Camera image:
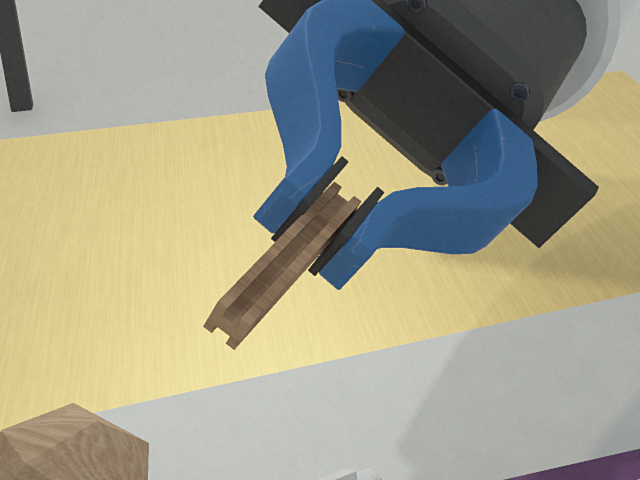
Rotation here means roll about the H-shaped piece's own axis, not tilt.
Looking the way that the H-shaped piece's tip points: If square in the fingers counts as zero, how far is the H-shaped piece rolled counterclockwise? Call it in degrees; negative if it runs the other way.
-7
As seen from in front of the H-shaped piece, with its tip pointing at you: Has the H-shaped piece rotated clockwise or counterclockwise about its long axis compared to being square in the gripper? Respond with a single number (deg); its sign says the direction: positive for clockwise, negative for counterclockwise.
-7
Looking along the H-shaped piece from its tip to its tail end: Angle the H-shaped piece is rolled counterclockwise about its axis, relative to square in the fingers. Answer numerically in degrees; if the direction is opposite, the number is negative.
7
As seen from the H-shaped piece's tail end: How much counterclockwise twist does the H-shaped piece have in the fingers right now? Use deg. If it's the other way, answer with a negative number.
-7
